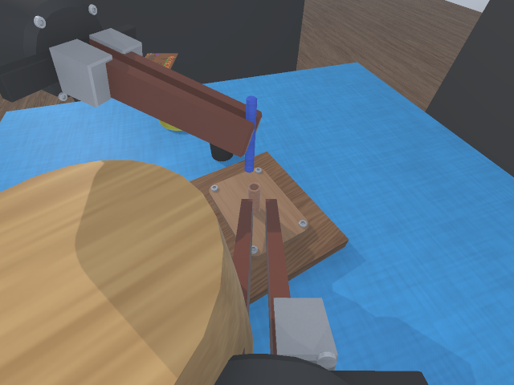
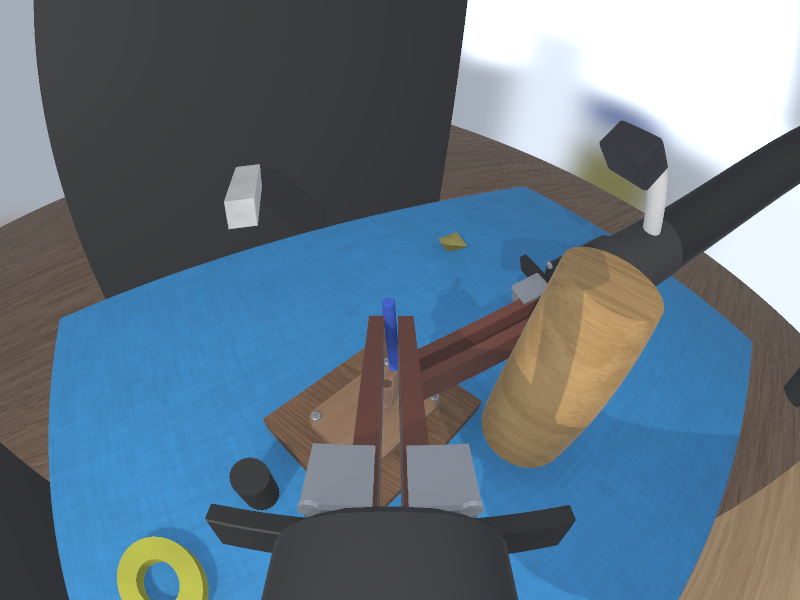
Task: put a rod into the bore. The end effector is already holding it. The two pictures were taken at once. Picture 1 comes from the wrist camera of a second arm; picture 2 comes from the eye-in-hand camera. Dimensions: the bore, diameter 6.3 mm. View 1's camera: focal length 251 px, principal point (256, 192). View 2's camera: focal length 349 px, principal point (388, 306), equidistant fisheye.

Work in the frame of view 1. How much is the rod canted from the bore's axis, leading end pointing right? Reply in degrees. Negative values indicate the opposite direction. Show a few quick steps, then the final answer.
Leading end at (249, 170)
30 mm back along its center line: (250, 128)
If it were straight, that would be at (248, 132)
The difference has a component of 2.4 px right
At about 1.75 px/mm, that's 2.4 / 1.75 = 1.4 mm
Its top leans asin(1.4 / 30) = 3° that way, so its leading end points left
Answer: -3
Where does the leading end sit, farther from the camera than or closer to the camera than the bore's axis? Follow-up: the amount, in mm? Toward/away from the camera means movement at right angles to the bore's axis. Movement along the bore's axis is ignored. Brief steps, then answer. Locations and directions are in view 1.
View 1: leading end at (249, 170), bore at (254, 186)
View 2: leading end at (394, 367), bore at (386, 383)
Let g be the gap along the axis, d the offset away from view 1's camera, and s the offset to the right in view 1
s ≈ -3.3 mm
In view 1 it looks 10.6 mm out along the axis: 0.67 g + 0.75 d + 0.01 s = 10.6
In view 2 it looks 9.0 mm out along the axis: 0.6 g - 0.33 d + 0.73 s = 9.0
Solving: g = 18.0 mm, d = -1.9 mm
Answer: 1.9 mm closer
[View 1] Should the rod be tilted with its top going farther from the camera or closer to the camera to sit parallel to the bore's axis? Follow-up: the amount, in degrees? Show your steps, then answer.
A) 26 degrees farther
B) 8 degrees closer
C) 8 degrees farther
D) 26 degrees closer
Leading end at (249, 170)
30 mm back along its center line: (250, 128)
If it were straight, that would be at (248, 132)
The difference has a component of 4.4 px farther from the camera
At about 1.05 px/mm, that's 4.4 / 1.05 = 4.2 mm
Its top leans asin(4.2 / 30) = 8° that way, so its leading end points closer to the camera
Answer: B
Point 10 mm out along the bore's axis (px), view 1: (254, 176)
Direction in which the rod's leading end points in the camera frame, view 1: [-0.05, 0.75, 0.66]
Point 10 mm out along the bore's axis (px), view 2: (388, 373)
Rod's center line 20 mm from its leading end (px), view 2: (392, 343)
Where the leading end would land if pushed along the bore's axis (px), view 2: (391, 387)
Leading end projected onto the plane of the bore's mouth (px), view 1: (249, 188)
